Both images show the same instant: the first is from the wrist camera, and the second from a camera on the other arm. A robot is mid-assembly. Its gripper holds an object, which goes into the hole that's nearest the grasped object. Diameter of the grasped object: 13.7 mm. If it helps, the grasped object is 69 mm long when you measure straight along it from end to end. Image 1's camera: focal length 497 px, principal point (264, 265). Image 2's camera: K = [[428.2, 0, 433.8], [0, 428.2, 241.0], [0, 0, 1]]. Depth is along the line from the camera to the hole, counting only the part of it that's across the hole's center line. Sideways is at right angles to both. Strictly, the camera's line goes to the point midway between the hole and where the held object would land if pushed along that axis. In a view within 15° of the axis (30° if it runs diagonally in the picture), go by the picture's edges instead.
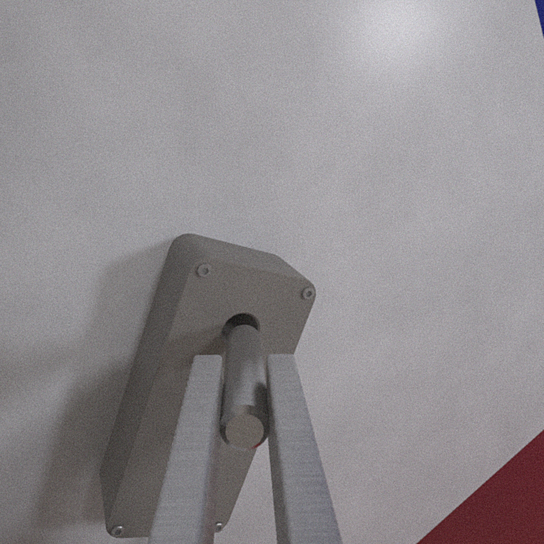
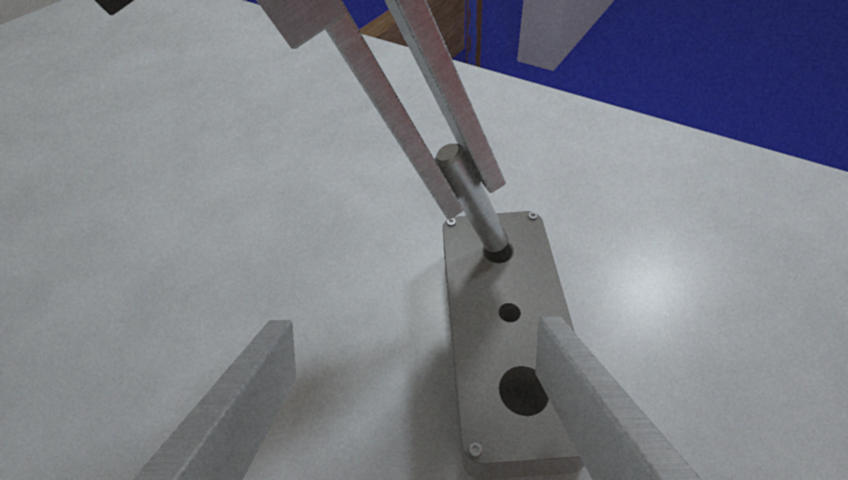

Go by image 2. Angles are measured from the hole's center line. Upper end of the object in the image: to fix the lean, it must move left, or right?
right
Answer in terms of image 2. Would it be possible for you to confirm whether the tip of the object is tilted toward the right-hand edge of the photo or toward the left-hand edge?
It is tilted toward the right-hand edge.
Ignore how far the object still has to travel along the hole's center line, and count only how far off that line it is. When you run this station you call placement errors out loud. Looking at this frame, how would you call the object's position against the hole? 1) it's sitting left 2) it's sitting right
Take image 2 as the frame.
1
